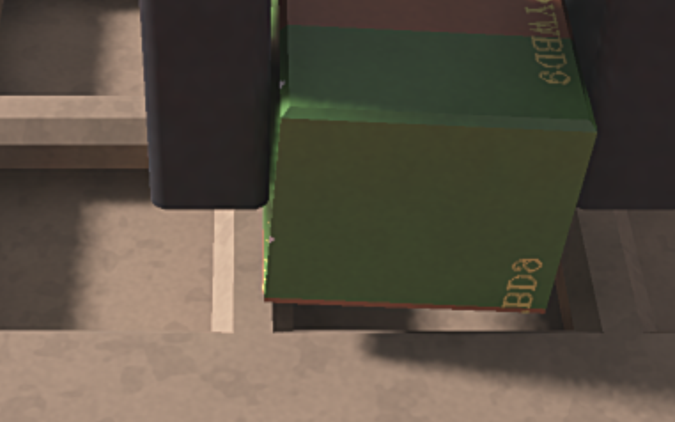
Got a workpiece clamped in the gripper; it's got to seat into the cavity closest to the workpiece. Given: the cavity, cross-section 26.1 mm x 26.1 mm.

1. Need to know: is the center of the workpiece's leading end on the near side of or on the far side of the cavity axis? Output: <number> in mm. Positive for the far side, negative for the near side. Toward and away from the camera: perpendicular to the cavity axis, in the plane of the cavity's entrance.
-4.1

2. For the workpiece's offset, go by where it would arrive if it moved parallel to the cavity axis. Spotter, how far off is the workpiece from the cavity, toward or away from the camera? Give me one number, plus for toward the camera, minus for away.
+4.1 mm

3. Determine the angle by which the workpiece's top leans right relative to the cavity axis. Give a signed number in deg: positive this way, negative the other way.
3.3

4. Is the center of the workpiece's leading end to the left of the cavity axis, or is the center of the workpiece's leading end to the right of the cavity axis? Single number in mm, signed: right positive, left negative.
-2.9

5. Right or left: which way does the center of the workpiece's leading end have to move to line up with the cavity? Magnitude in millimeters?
Right, 2.9 mm

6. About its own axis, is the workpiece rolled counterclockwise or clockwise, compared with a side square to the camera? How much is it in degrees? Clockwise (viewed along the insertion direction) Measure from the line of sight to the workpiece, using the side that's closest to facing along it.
Counterclockwise, 10.5°

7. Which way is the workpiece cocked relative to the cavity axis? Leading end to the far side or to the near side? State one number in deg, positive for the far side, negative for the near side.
-0.9
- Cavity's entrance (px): (424, 217)
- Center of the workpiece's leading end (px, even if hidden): (394, 215)
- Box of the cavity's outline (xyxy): [289, 130, 577, 316]
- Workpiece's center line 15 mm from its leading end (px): (416, 91)
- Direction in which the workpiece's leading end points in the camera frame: [-0.06, 0.69, 0.72]
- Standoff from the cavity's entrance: 3.8 mm
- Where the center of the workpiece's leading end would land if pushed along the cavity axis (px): (391, 244)
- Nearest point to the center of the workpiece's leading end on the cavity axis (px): (428, 189)
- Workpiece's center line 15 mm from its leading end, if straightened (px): (406, 92)
